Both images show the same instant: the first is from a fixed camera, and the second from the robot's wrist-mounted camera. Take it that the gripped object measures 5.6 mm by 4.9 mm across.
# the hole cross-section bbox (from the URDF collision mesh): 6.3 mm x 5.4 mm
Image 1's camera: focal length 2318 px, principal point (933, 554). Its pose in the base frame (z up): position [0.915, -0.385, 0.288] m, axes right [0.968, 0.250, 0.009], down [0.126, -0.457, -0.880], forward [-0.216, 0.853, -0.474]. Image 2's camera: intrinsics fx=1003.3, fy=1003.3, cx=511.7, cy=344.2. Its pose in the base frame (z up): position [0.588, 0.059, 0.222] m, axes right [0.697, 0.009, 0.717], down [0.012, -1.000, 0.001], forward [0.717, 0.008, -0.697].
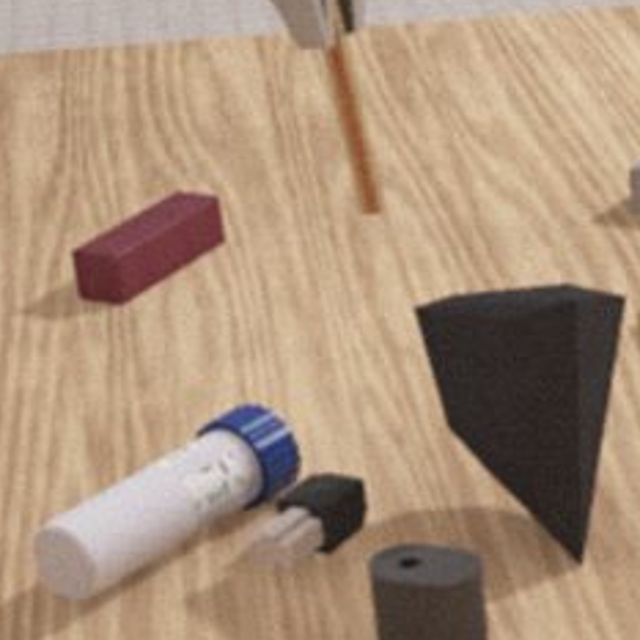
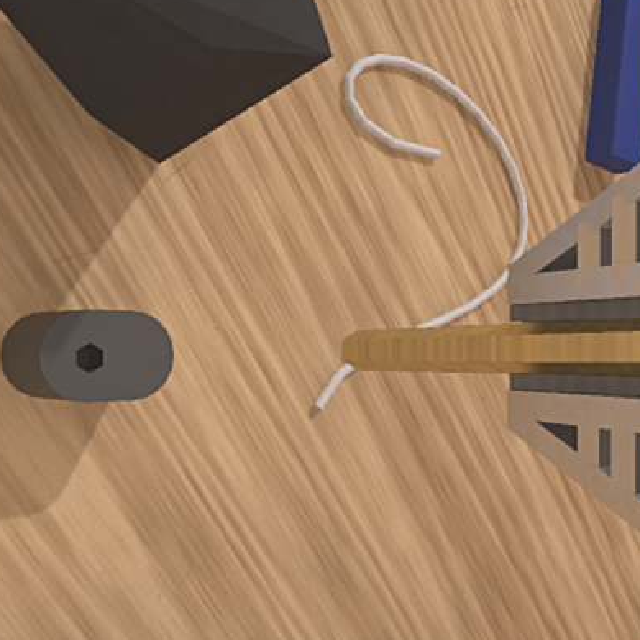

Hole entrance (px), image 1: (408, 562)
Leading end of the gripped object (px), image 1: (373, 211)
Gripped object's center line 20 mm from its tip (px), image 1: (352, 124)
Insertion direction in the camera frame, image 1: [-0.01, 0.88, 0.47]
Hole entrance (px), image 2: (90, 358)
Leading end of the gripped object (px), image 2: (356, 350)
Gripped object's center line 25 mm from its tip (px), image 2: (459, 349)
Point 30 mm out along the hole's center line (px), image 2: (160, 359)
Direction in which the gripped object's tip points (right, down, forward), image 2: [-0.62, 0.01, 0.79]
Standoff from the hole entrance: 87.9 mm
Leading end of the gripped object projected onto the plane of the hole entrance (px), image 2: (89, 348)
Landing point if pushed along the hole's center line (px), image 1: (412, 559)
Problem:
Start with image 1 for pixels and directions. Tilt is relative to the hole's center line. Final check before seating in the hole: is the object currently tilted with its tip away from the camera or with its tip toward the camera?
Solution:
It is tilted with its tip 4° toward the camera.
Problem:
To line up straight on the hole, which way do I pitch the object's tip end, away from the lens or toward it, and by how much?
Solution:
Away from the lens, 4°
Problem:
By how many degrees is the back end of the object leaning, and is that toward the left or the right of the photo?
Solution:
7°, toward the left.
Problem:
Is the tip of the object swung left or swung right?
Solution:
It's swung right.
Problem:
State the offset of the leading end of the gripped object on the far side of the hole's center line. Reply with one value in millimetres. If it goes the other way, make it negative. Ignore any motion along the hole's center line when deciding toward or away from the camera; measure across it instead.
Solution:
1.8
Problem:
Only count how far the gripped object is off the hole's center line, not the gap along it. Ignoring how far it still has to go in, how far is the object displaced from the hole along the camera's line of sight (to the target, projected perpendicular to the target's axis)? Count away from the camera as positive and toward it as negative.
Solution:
+1.8 mm
